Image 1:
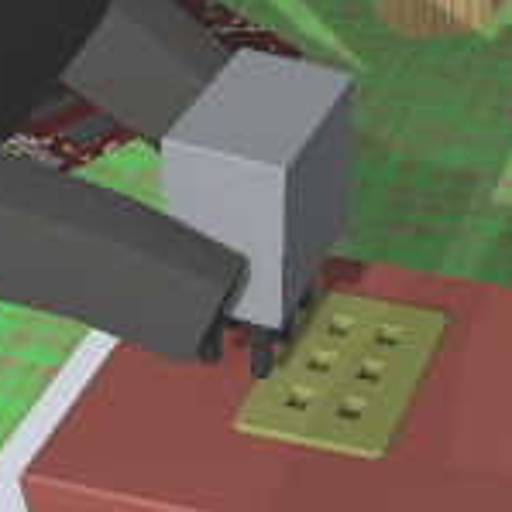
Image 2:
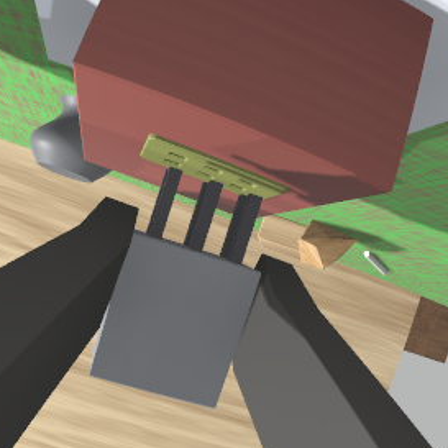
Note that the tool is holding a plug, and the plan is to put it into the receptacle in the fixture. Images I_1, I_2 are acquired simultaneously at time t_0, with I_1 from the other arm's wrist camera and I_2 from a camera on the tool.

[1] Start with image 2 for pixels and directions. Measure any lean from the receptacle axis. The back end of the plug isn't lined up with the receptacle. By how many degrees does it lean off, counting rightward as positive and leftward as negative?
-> +2°
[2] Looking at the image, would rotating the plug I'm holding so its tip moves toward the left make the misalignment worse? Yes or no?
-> Yes
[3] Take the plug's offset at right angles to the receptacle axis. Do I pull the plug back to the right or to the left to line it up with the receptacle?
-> left
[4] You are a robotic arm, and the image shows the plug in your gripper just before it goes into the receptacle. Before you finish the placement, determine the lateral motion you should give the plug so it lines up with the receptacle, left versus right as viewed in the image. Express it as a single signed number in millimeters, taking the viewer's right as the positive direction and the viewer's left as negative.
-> -1.5 mm
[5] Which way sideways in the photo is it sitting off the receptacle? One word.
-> right
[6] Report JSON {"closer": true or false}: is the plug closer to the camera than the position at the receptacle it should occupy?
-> {"closer": true}
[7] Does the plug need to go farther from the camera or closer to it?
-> Farther from the camera, by 13.1 mm.
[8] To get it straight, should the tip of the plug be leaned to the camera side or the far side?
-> Lean it 6° to the far side.
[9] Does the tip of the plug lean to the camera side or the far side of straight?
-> It leans to the camera side, by 6°.
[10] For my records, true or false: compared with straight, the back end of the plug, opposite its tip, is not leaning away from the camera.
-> False
